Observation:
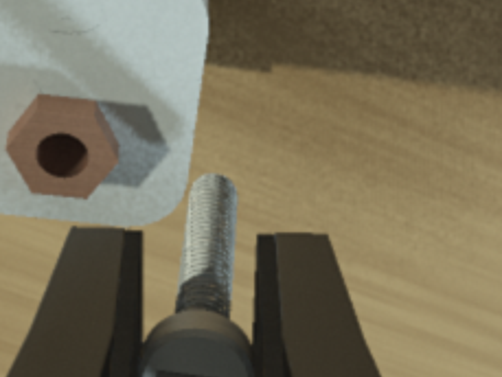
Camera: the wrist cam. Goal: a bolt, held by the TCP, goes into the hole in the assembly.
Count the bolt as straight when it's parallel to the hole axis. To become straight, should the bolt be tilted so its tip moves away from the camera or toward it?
It should be tilted so its tip moves toward the camera.
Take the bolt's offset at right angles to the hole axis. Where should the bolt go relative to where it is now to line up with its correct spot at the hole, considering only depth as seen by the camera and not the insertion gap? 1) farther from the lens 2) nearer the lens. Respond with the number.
2
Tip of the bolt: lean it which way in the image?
Left
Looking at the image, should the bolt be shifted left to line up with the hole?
Yes
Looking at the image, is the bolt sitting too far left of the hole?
No
